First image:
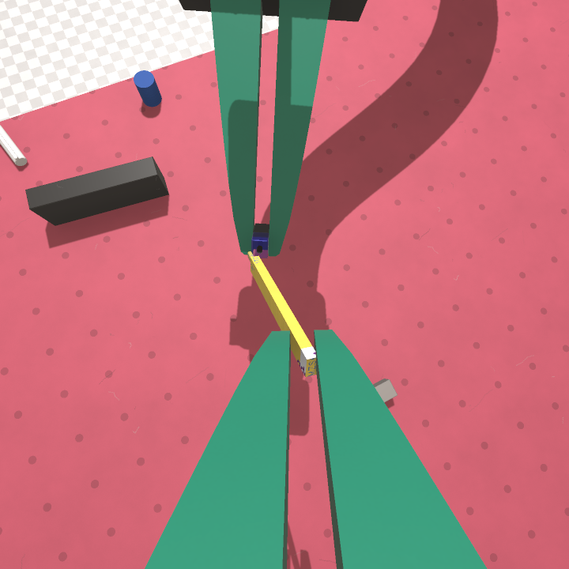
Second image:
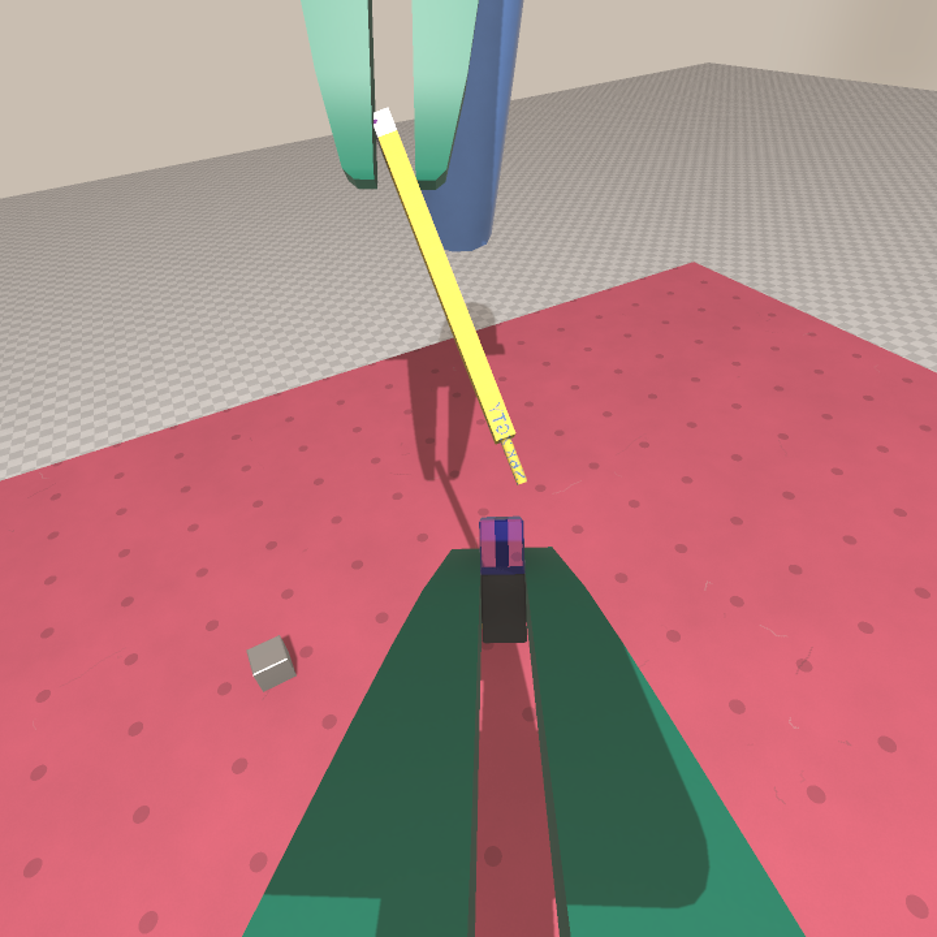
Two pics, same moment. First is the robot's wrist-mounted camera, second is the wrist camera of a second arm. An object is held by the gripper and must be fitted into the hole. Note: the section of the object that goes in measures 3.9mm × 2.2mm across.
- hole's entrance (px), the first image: [259, 249]
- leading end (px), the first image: [249, 254]
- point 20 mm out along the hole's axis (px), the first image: [256, 267]
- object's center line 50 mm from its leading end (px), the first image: [281, 311]
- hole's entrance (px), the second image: [501, 518]
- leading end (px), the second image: [522, 483]
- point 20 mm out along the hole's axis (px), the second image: [498, 420]
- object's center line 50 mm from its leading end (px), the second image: [435, 259]
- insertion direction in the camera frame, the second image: [0.03, 1.00, -0.02]
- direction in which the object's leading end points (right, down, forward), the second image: [0.36, 0.93, -0.06]
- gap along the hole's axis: 0.0070 m
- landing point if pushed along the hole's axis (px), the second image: [523, 517]
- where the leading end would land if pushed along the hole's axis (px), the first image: [250, 248]

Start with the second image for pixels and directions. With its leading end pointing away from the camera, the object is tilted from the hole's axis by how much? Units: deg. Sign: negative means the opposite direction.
-1

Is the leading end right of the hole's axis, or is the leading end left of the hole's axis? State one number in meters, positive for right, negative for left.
+0.0046

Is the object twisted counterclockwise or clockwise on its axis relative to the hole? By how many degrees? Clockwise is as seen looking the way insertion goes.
Can't tell exactly from this view: somewhere between 12 deg clockwise and 20 deg counterclockwise. A closer look or another angle would help.

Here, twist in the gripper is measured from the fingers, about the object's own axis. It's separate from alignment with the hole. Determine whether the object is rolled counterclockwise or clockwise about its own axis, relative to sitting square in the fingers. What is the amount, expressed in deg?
Can't tell exactly from this view: probably between 11 deg clockwise and 21 deg counterclockwise. A closer look or another angle would help.

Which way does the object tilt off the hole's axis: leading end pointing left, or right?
right

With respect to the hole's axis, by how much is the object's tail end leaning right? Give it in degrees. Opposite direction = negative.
-20

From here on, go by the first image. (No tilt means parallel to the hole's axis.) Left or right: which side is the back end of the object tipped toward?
Right

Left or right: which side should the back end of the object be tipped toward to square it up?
Left
